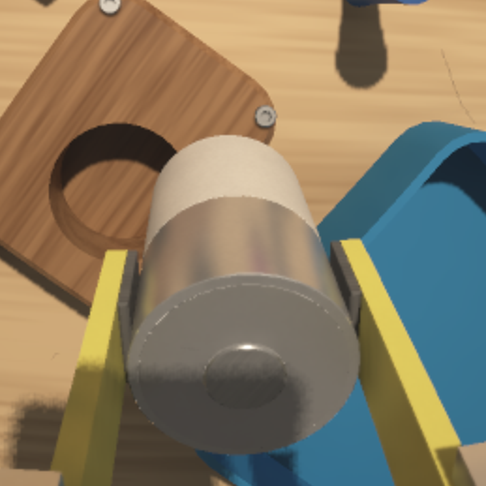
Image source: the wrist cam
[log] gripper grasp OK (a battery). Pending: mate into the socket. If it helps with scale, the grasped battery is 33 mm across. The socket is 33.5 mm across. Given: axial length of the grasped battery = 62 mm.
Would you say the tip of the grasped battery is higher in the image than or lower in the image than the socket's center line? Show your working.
Tip at (226, 205), socket at (119, 194)
Gap along the axis ≈ 10.6 mm
Pushed straight in, it lands at (221, 196)
Its miss has a component of 3.0 px toward the bottom of the picture
Scale that way ≈ 4.18 px/mm
Offset = 3.0 / 4.18 = 0.7 mm
Final answer: Lower
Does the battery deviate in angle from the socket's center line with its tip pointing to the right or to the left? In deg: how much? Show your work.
Tip at (226, 205)
50 mm back along its center line: (240, 332)
If it were straight, that would be at (263, 276)
The difference has a component of 21.6 px to the left
At about 6.55 px/mm, that's 21.6 / 6.55 = 3.3 mm
Its back end leans asin(3.3 / 50) = 4° that way, so its tip points to the right
Final answer: Right, 4°
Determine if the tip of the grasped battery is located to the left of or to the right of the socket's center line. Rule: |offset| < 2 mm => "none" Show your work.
Tip at (226, 205), socket at (119, 194)
Gap along the axis ≈ 10.6 mm
Pushed straight in, it lands at (221, 196)
Its miss has a component of 102.2 px to the right
Scale that way ≈ 4.29 px/mm
Offset = 102.2 / 4.29 = 23.8 mm
Final answer: Right
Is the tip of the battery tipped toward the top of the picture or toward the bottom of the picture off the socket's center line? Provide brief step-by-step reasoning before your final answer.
Tip at (226, 205)
50 mm back along its center line: (240, 332)
If it were straight, that would be at (263, 276)
The difference has a component of 57.0 px toward the bottom of the picture
At about 6.06 px/mm, that's 57.0 / 6.06 = 9.4 mm
Its back end leans asin(9.4 / 50) = 11° that way, so its tip points toward the top of the picture
Final answer: Up
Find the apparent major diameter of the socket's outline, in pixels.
143 px
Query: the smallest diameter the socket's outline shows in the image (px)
138 px
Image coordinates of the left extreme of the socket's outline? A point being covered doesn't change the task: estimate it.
(48, 193)
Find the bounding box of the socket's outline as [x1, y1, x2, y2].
[48, 123, 191, 262]
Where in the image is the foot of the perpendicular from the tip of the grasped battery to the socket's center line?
(117, 203)
